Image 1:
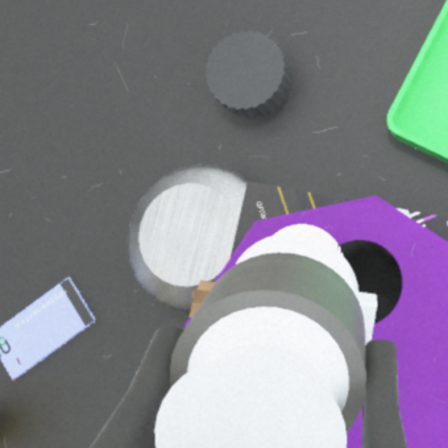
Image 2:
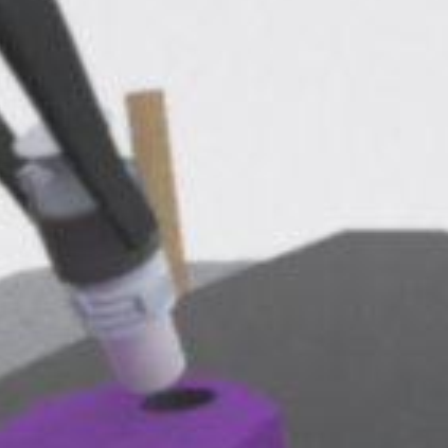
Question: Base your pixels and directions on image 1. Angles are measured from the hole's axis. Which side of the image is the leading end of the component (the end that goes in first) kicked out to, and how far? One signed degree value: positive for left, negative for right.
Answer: 9°

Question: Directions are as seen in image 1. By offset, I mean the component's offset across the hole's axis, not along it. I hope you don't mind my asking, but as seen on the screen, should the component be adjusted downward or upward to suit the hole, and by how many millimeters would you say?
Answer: Downward, 5.1 mm

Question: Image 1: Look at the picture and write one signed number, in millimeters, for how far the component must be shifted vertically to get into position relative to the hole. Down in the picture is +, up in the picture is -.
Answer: +5.1 mm

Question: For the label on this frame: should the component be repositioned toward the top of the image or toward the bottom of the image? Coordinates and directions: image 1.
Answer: Bottom

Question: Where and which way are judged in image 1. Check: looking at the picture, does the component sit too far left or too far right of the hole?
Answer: Too far left

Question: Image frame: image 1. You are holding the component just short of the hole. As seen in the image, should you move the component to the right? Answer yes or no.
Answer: Yes

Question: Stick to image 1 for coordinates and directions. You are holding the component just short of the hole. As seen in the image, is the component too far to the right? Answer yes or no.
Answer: No

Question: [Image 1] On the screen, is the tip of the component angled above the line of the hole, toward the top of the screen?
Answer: Yes
